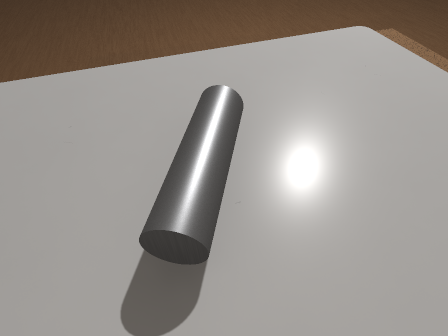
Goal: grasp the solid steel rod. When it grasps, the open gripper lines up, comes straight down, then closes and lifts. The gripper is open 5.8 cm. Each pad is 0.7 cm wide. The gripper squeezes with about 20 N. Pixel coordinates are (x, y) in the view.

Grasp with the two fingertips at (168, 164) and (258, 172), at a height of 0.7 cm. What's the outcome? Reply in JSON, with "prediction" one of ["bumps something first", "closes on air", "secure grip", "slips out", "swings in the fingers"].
{"prediction": "secure grip"}
